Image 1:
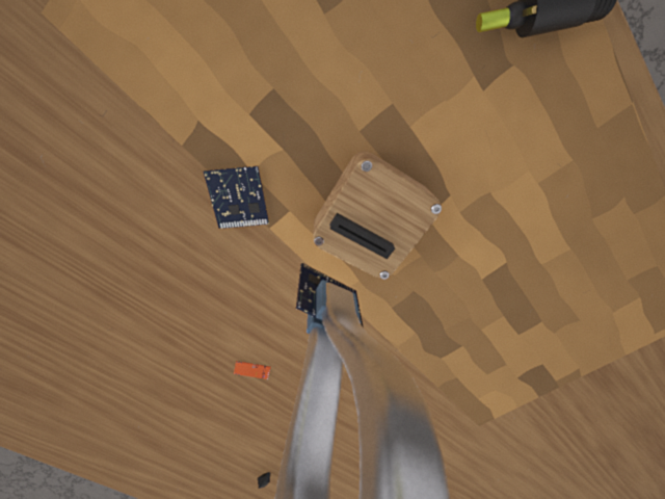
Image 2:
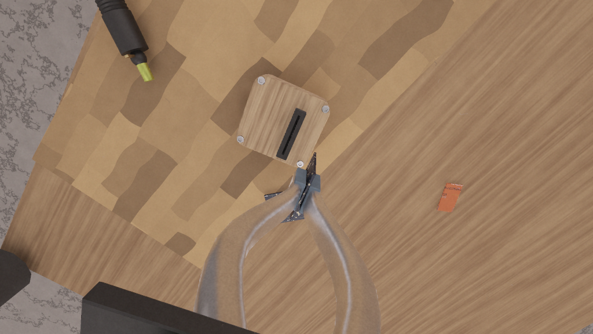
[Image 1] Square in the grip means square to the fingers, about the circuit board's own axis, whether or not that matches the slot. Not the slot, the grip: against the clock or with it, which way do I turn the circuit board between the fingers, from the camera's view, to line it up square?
against
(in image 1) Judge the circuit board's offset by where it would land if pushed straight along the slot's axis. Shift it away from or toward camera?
Toward
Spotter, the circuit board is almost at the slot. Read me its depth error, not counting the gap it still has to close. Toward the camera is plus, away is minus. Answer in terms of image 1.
-6 mm
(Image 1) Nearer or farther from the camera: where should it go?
nearer
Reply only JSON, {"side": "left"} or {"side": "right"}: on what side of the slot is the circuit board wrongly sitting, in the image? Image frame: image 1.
{"side": "left"}
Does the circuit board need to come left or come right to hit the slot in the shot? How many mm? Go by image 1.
Right, 24 mm
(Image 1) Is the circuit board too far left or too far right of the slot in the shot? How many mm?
Left, 24 mm
